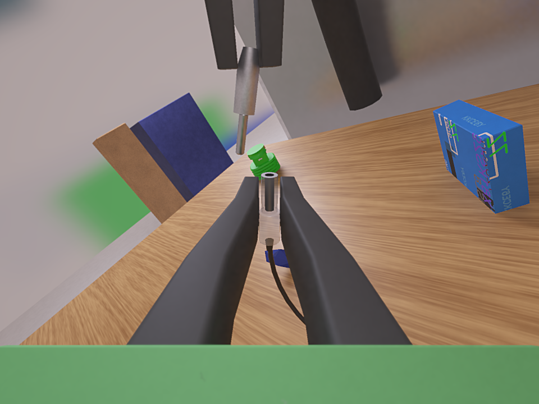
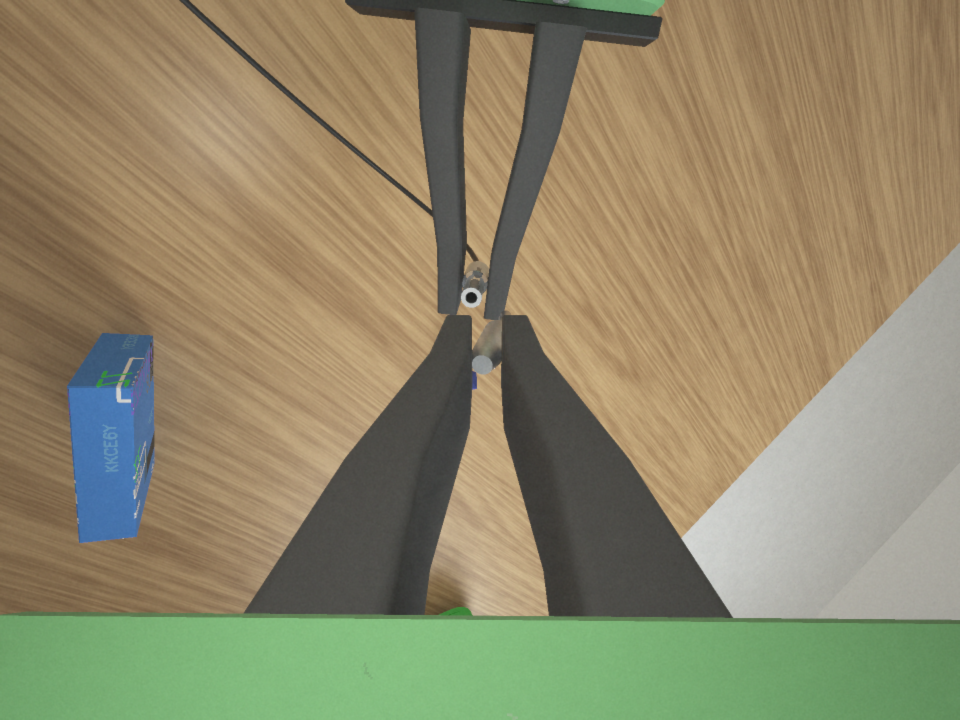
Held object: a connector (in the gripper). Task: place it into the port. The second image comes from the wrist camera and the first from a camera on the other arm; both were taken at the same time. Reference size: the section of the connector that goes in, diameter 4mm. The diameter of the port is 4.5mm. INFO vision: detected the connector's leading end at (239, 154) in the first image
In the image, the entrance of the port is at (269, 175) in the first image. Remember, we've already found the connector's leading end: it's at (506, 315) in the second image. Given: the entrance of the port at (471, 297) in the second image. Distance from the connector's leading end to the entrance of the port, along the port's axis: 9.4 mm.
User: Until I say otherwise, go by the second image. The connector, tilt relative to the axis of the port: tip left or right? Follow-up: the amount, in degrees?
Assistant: 8° right
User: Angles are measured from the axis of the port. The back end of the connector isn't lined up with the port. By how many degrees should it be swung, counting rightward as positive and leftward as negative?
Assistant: +8°
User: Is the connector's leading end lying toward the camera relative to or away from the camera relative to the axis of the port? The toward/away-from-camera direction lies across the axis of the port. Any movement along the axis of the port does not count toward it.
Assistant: away
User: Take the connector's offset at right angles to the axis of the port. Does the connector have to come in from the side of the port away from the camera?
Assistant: Yes
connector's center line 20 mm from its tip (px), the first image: (244, 108)
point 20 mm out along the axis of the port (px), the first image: (269, 131)
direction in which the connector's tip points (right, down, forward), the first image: [-0.14, 0.90, 0.41]
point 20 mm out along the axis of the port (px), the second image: (466, 315)
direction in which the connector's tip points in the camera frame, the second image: [0.21, -0.41, 0.89]
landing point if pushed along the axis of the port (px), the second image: (506, 306)
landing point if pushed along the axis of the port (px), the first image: (240, 173)
